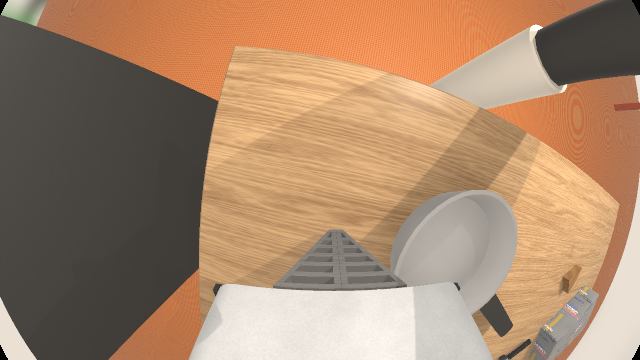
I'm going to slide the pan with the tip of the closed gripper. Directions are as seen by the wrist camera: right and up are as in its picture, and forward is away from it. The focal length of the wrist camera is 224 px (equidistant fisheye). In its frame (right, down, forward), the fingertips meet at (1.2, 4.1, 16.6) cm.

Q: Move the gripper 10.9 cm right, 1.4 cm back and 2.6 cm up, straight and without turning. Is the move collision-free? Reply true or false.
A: false

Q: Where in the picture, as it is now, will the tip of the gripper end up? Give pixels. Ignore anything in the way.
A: (470, 199)

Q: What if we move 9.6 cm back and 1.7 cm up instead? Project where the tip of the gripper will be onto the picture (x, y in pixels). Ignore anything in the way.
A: (355, 254)

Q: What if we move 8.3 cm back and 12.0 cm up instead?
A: (345, 10)

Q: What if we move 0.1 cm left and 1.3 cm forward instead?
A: (333, 231)
